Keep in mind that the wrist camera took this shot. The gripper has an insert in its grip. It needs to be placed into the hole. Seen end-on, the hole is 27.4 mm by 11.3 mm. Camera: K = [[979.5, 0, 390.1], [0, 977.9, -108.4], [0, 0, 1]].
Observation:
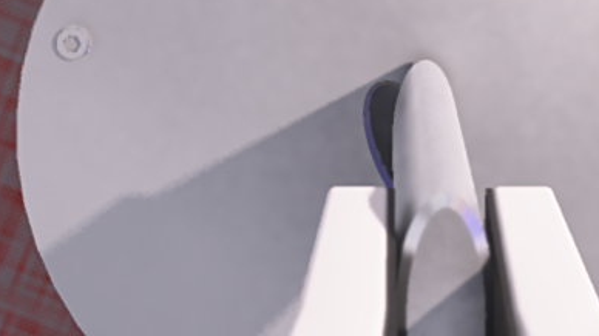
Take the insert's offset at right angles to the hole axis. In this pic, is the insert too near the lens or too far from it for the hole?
Too near
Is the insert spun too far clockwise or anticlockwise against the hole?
clockwise
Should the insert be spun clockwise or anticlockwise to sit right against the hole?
anticlockwise
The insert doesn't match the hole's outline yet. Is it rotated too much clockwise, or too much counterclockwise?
It's rotated too much clockwise.
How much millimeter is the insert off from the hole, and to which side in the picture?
2 mm to the right
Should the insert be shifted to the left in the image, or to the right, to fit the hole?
It should be shifted to the left.
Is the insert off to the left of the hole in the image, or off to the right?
It's off to the right.
